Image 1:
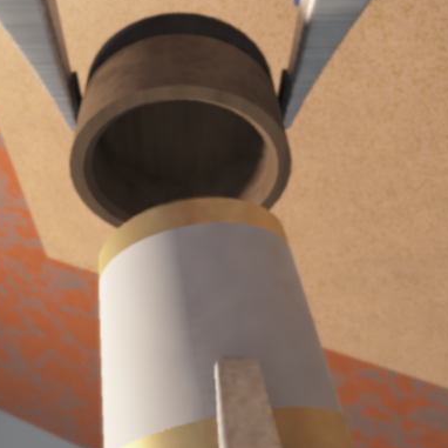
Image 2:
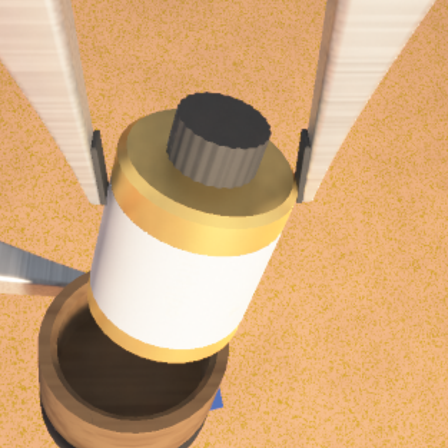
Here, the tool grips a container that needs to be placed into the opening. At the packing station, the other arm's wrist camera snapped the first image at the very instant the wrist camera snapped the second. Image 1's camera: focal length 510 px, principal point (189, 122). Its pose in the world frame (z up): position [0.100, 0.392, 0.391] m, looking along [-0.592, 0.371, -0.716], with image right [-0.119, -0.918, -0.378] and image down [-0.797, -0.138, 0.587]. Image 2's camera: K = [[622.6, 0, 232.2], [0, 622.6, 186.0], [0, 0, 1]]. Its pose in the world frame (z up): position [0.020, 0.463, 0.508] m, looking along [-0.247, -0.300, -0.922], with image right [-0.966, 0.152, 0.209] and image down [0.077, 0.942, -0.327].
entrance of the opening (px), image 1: (181, 174)
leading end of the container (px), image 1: (192, 247)
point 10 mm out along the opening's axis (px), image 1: (181, 202)
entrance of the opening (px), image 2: (136, 338)
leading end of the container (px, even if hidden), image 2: (164, 300)
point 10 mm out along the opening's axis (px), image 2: (139, 322)
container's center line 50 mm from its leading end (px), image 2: (205, 176)
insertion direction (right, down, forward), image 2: [-0.20, 0.67, 0.71]
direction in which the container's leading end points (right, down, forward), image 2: [-0.28, 0.75, 0.59]
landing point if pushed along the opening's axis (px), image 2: (157, 331)
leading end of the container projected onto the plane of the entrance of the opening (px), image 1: (190, 191)

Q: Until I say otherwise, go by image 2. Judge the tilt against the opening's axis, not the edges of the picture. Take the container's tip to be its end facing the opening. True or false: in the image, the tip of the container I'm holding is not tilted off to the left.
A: False

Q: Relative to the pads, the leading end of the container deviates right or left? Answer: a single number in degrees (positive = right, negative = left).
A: -15

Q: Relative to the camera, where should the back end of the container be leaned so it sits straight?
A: Toward the camera

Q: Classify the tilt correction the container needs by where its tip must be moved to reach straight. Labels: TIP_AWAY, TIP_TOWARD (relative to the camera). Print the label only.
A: TIP_AWAY

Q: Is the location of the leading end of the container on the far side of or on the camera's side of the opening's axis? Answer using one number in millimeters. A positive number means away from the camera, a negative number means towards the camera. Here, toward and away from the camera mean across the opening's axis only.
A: 4
